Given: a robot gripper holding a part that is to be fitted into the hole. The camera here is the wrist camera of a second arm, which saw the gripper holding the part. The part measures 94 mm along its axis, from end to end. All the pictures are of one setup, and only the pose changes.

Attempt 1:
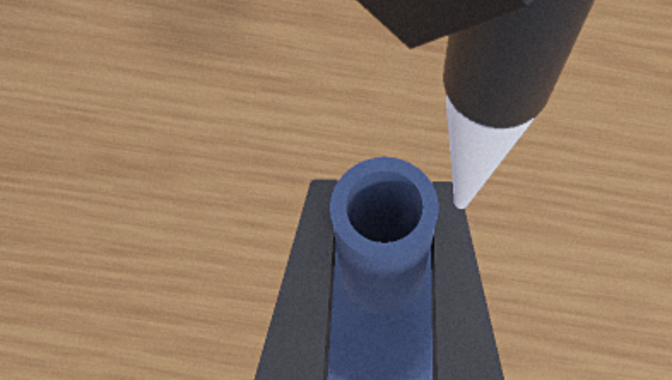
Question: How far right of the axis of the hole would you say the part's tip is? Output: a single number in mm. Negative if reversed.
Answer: +12.7
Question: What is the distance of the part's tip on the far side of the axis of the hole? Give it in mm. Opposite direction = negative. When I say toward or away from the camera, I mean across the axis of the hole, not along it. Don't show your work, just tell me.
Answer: +2.9
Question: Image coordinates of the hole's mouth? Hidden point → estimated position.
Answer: [384, 205]

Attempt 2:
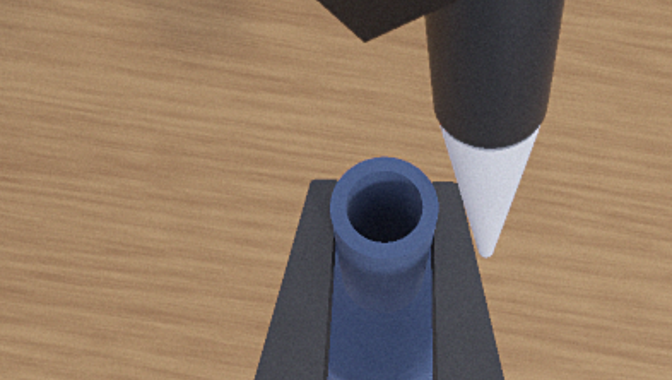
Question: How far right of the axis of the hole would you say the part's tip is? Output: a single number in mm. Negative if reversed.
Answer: +17.9
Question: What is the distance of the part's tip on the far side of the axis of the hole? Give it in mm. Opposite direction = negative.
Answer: -4.4
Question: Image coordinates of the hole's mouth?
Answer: [384, 205]

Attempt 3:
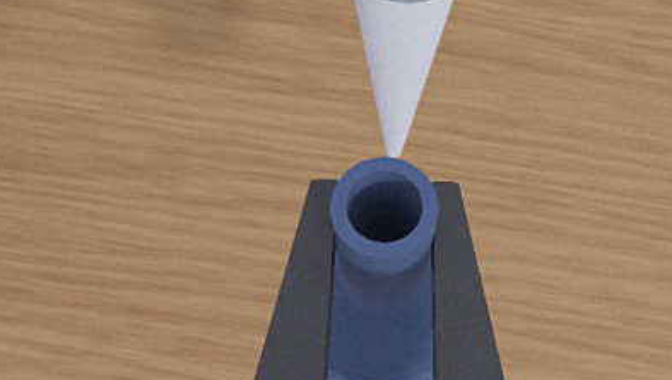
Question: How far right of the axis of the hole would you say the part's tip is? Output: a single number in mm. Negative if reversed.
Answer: +1.2
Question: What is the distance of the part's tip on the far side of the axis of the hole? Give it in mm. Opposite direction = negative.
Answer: +4.0
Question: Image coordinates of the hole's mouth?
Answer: [384, 205]

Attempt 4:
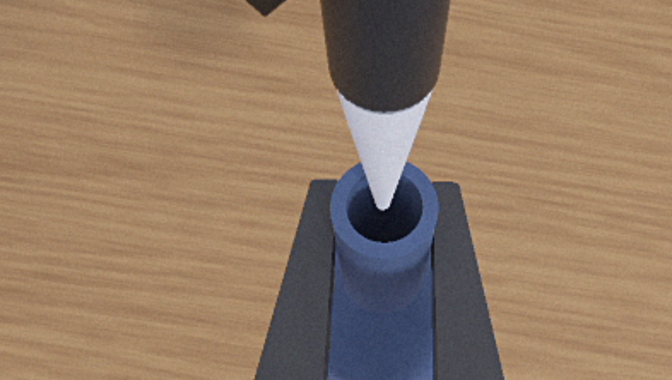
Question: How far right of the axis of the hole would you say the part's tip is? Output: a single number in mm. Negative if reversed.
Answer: -0.3
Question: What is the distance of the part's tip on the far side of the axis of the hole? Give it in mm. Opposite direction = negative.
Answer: -0.2
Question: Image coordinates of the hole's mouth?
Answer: [384, 205]

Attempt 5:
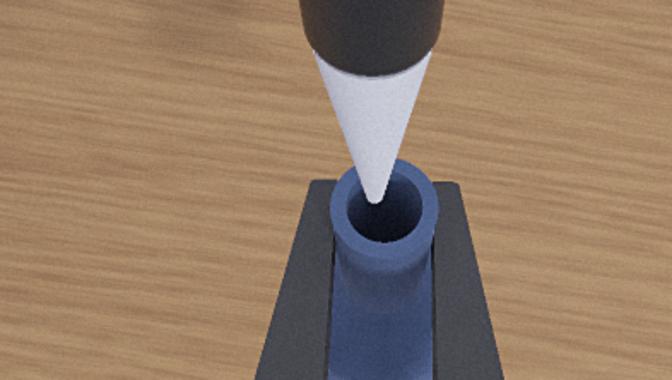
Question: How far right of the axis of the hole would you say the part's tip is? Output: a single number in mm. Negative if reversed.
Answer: -1.5
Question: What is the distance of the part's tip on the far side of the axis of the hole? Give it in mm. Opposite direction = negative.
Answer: -4.3
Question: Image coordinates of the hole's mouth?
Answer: [384, 205]

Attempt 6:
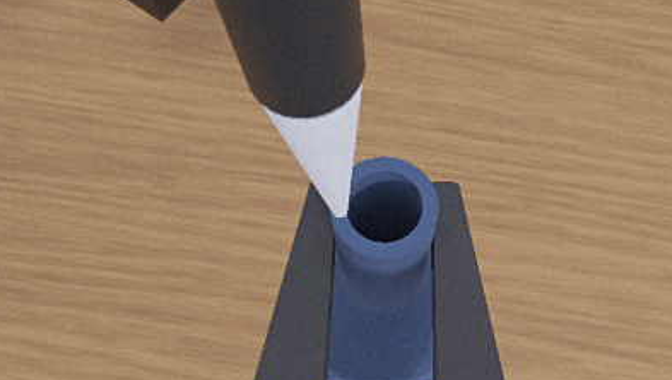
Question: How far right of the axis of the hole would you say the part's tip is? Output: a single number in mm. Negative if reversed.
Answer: -7.3
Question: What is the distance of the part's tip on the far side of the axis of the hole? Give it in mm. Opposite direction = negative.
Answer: -2.5
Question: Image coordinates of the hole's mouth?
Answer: [384, 205]

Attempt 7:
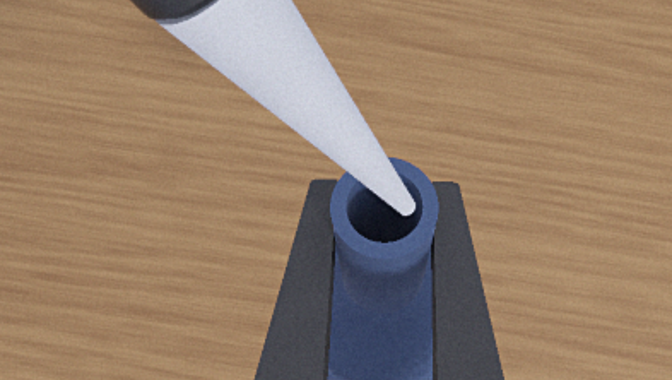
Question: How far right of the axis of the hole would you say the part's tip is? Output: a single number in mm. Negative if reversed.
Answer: +3.5
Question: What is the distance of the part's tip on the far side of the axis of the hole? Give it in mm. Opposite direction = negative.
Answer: -8.5
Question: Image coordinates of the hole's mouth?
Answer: [384, 205]

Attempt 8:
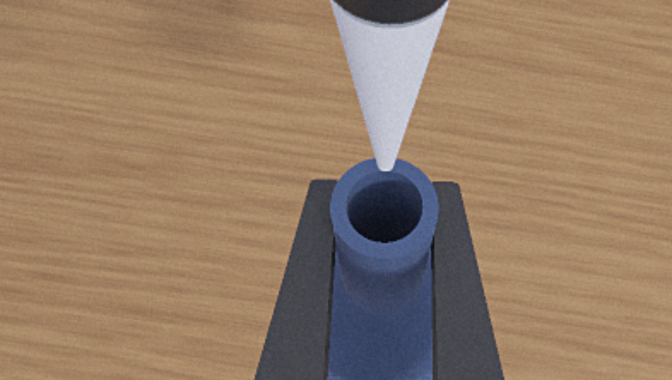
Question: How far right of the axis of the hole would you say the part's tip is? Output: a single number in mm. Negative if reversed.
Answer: 0.0
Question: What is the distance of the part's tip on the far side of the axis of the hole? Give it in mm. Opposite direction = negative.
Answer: 0.0
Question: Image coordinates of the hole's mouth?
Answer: [384, 205]
